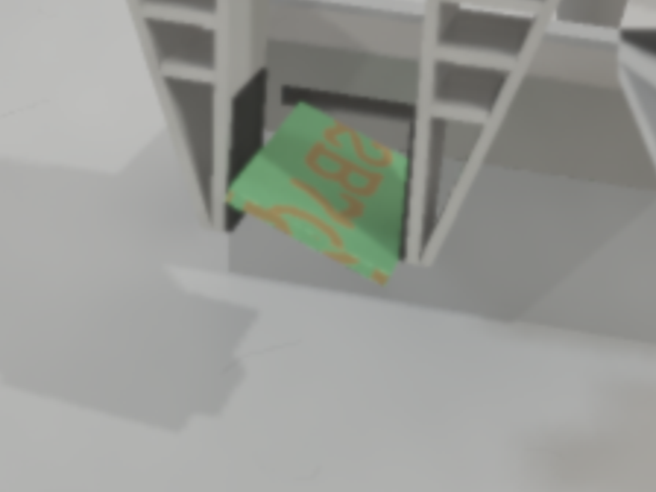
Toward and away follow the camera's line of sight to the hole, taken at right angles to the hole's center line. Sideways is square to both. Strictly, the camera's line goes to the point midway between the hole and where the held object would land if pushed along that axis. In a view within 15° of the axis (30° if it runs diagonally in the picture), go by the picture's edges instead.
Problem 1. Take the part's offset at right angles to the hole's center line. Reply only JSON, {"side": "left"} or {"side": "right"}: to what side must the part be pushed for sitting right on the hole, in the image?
{"side": "left"}

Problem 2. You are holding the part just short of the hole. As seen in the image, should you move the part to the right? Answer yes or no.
No

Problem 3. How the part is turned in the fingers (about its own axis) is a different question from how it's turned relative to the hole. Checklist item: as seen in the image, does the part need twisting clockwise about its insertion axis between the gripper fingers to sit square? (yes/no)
No

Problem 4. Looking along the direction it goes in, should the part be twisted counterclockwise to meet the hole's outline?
Yes.

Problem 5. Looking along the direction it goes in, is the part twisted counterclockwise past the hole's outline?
No.

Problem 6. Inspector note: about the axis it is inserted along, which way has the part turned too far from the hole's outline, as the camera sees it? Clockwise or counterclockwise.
clockwise

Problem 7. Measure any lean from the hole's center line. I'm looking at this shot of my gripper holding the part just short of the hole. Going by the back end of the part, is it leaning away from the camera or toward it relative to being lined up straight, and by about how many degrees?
Toward the camera, 3°

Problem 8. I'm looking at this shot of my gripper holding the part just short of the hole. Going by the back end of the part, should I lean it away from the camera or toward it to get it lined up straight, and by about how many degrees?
Away from the camera, 3°

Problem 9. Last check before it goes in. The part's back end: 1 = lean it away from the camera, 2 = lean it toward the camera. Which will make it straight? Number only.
1
